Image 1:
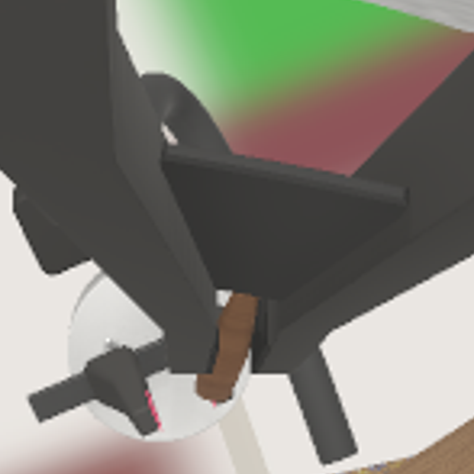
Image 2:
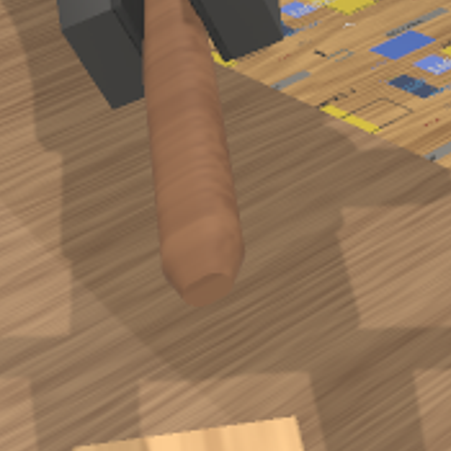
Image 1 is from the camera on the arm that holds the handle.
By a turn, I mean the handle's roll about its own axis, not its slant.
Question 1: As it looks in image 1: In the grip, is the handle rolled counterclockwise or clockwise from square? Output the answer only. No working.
Clockwise
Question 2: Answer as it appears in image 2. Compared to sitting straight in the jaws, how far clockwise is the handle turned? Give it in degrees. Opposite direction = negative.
-10.5
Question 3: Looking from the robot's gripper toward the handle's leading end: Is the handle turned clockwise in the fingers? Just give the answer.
Yes
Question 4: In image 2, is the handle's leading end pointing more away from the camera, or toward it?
Toward
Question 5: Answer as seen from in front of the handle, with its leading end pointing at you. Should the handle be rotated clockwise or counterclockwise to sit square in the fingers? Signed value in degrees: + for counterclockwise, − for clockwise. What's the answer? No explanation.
-10.5
